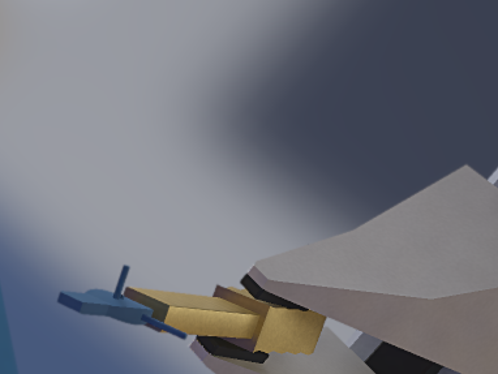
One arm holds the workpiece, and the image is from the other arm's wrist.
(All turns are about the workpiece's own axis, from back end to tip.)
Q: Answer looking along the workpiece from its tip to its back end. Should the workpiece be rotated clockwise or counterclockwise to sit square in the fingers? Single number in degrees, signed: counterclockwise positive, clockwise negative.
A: -19.9
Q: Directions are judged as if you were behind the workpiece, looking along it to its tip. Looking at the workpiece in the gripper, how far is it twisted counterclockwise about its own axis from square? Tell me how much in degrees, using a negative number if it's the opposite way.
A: -19.9
